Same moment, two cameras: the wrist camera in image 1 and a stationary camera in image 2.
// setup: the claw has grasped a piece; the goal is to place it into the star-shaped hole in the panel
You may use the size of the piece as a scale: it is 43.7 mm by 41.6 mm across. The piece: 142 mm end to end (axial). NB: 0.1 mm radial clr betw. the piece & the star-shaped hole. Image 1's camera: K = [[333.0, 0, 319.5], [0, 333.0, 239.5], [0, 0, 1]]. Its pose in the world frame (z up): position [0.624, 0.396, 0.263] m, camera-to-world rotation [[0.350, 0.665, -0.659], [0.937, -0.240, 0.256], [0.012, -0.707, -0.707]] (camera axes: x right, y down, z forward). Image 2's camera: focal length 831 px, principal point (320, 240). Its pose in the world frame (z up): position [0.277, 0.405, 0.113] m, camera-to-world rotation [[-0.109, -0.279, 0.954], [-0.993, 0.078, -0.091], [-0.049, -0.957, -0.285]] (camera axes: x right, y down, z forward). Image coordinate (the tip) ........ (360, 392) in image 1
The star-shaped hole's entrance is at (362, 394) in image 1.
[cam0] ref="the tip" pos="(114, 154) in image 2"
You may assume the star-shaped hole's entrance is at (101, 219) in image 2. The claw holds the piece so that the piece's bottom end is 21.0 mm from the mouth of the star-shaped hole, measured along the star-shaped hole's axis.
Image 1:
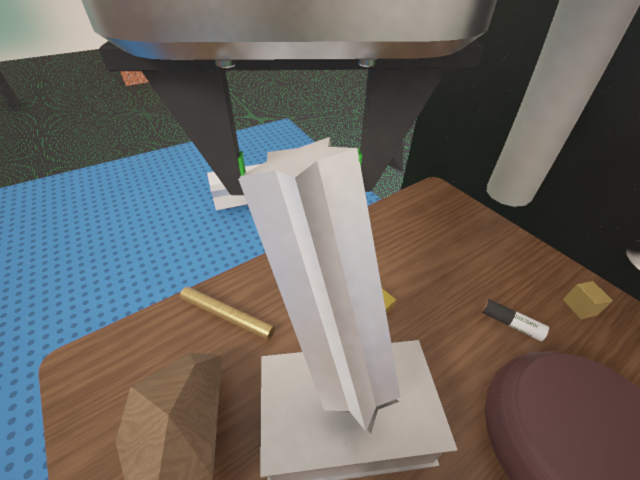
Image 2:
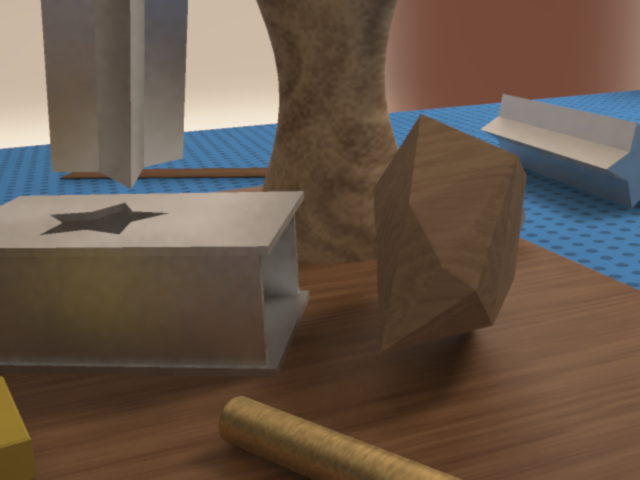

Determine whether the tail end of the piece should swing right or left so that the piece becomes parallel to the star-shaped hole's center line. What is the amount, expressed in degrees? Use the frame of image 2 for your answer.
left, 5 degrees
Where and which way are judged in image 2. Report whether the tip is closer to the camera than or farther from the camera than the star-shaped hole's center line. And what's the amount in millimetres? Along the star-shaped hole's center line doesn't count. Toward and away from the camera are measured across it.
farther, 4 mm
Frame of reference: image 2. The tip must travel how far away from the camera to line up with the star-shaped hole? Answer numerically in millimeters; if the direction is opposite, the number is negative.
-4
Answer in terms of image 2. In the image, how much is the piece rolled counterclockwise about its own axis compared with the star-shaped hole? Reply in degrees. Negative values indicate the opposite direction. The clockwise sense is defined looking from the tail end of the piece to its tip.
-3
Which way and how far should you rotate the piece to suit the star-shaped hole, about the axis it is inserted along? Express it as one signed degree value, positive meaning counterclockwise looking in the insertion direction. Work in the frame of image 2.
+3°
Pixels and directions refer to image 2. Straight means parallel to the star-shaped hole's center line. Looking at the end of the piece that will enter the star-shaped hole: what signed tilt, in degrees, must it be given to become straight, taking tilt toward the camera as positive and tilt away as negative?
20°
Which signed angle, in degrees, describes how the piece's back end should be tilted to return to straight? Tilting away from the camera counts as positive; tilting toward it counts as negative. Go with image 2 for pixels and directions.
+20°
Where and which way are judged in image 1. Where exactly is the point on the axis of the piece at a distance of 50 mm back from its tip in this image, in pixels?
(343, 331)
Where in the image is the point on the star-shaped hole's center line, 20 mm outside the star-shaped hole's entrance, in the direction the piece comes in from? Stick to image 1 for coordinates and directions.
(366, 381)
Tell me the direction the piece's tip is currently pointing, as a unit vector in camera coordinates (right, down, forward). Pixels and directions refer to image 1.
[0.23, 0.84, 0.49]
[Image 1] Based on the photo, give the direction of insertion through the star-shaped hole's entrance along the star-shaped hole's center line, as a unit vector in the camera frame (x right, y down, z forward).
[-0.01, 0.71, 0.71]
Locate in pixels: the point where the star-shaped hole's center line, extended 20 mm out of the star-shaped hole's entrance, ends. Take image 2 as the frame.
(93, 161)
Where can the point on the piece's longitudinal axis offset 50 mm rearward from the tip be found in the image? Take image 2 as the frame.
(112, 12)
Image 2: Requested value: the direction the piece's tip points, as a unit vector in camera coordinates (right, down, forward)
[-0.12, 0.82, 0.56]
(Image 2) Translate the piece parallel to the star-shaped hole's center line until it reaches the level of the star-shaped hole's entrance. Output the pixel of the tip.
(121, 214)
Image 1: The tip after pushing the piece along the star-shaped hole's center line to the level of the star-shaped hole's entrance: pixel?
(357, 405)
